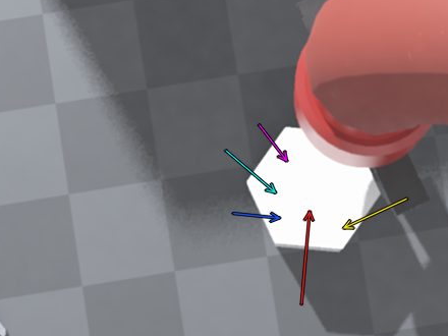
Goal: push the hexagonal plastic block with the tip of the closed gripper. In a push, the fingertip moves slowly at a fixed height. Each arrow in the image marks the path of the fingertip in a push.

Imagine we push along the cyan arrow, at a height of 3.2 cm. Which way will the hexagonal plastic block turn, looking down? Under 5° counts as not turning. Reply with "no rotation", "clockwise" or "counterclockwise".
counterclockwise
